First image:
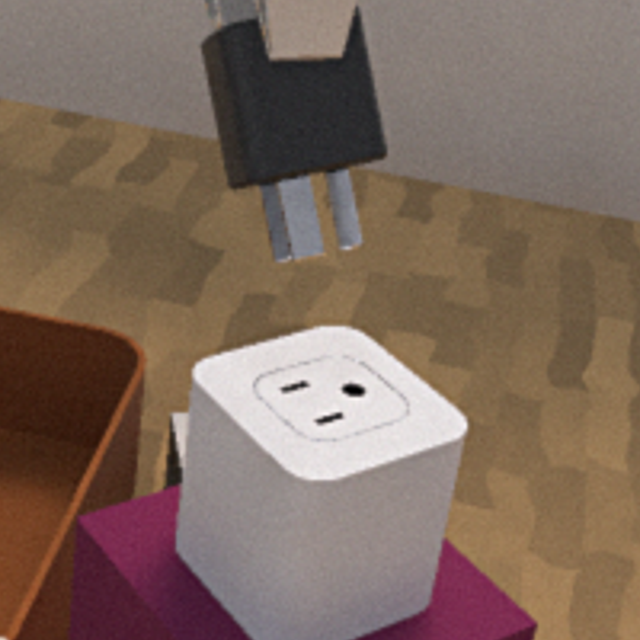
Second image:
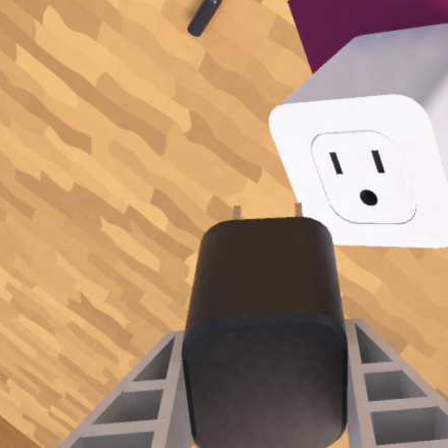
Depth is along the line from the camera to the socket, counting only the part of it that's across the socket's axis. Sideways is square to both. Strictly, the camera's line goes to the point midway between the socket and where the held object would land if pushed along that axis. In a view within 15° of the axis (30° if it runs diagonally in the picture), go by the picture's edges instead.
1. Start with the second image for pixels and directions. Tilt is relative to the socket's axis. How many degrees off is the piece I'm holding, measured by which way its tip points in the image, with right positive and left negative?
-21°

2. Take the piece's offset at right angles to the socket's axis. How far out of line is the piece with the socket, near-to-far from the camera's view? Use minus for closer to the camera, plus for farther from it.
-4.7 mm

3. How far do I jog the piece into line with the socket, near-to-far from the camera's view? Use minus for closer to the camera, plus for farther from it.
+4.7 mm

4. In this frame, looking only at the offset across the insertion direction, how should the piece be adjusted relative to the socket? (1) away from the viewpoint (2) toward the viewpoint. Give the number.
1

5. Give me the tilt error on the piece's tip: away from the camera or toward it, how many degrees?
Away from the camera, 25°

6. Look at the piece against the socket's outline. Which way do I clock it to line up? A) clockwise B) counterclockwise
B

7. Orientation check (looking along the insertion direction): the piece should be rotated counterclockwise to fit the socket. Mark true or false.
True

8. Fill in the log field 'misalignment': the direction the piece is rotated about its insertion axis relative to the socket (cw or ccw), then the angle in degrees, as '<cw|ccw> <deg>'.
cw 17

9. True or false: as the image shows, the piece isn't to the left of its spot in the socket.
False
